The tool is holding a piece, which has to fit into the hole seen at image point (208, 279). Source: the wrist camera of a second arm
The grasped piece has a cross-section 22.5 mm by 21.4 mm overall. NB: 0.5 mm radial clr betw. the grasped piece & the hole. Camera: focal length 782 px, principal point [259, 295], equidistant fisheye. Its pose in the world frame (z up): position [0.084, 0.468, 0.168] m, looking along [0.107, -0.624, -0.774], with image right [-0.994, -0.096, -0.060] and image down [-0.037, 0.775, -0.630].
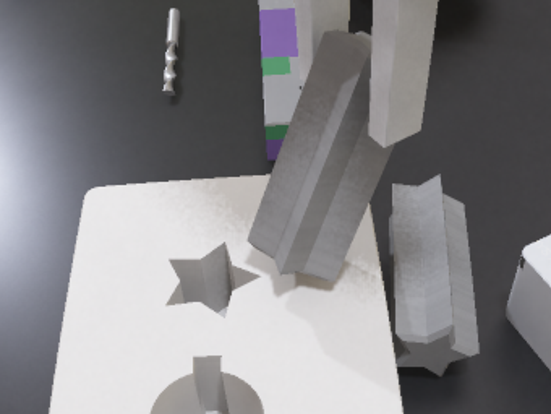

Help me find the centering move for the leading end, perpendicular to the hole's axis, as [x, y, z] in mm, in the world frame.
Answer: [20.2, 3.0, 0.0]

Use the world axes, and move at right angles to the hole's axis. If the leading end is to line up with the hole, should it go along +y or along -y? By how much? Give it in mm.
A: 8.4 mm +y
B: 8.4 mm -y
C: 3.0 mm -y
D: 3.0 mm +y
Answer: D
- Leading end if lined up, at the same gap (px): [206, 266]
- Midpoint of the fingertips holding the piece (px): [358, 102]
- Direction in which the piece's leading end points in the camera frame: [-0.31, 0.80, 0.51]
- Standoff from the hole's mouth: 4.7 mm

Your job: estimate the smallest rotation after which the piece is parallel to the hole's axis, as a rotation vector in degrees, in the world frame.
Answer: [-20, 20, 0]

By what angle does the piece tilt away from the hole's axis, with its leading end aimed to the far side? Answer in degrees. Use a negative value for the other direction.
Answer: -17
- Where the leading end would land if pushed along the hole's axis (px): [293, 272]

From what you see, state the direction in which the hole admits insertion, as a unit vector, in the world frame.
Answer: [0.00, 0.00, -1.00]
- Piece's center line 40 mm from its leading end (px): [354, 105]
